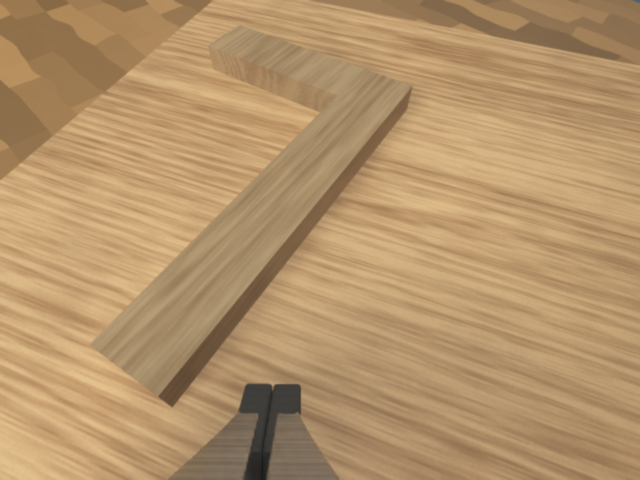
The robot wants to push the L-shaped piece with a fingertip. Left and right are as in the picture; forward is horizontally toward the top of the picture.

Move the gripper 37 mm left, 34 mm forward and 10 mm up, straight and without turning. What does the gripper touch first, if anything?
The L-shaped piece

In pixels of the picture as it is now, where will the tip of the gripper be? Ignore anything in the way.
[153, 278]

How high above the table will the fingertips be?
18 mm

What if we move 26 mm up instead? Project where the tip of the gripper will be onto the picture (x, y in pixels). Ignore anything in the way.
[264, 379]

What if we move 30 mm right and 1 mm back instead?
[383, 411]
